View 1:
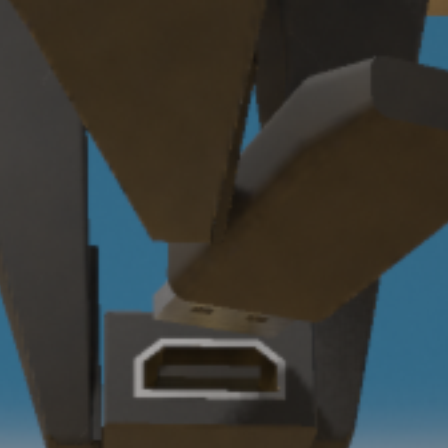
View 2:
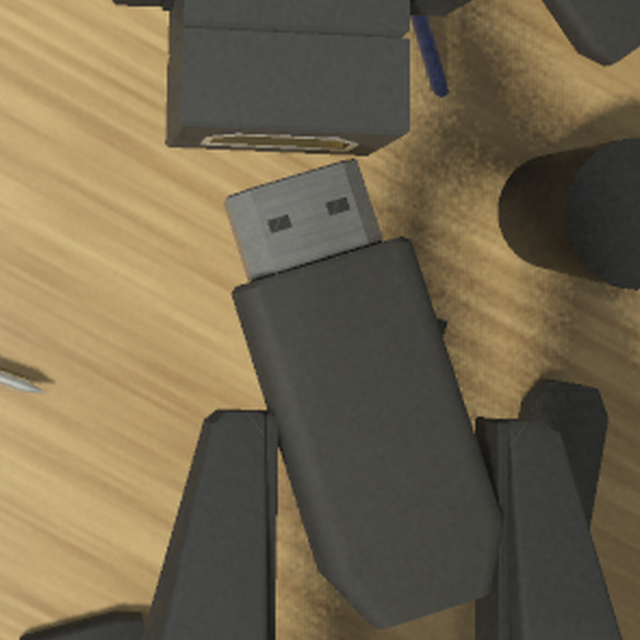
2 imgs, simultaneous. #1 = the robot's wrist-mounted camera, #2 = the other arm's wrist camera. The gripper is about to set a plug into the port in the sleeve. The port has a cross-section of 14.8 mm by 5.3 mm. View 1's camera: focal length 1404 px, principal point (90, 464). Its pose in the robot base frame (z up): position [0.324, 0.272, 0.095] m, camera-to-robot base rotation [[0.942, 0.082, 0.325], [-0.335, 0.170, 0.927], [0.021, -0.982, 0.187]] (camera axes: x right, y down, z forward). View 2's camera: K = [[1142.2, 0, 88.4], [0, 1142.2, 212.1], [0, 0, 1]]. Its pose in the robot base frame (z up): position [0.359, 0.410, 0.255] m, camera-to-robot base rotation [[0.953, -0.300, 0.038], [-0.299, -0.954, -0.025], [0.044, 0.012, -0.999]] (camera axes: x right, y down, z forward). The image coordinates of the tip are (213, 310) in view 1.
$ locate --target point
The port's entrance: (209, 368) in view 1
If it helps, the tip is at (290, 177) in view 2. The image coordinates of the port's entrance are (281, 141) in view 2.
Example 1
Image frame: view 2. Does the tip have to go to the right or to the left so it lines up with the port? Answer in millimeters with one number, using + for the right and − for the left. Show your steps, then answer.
Tip at (290, 177), port at (281, 141)
Gap along the axis ≈ 4.5 mm
Pushed straight in, it lands at (291, 133)
Its miss has a component of 10.3 px to the right
Scale that way ≈ 9.71 px/mm
Offset = 10.3 / 9.71 = 1.1 mm
Answer: -1.1
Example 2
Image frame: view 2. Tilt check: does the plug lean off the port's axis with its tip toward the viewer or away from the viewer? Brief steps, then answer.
If it were straight, the plug would be seen about 81° from end-on
It's seen about 86° from end-on
Its tail end leans 86 - 81 = 5° away from the viewer, so its tip points toward the viewer
Answer: Toward
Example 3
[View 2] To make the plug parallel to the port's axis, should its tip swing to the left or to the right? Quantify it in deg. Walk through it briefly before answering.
Tip at (290, 177)
30 mm back along its center line: (382, 463)
If it were straight, that would be at (285, 477)
The difference has a component of 97.5 px to the right
At about 10.3 px/mm, that's 97.5 / 10.3 = 9.5 mm
Its tail end leans asin(9.5 / 30) = 18° that way, so its tip points to the left
Answer: 18° right
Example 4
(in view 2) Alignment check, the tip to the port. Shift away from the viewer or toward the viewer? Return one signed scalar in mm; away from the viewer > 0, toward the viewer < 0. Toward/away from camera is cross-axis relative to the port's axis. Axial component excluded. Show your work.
View 2: tip at (290, 177), port at (281, 141)
View 1: tip at (213, 310), port at (209, 368)
Let g be the gap along the axis, d the offset away from view 2's camera, and s the offset to the right in view 2
s ≈ 1.1 mm
In view 2 it looks 3.6 mm out along the axis: 0.98 g + 0.18 d = 3.6
In view 1 it looks 6.2 mm out along the axis: 0.38 g - 0.85 d + 0.37 s = 6.2
Solving: g = 4.6 mm, d = -4.8 mm
Answer: 4.8
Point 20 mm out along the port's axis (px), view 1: (226, 290)
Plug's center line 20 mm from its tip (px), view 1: (298, 230)
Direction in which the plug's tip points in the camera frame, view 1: [-0.32, 0.28, 0.90]
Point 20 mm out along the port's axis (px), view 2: (277, 330)
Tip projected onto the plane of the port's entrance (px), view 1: (209, 327)
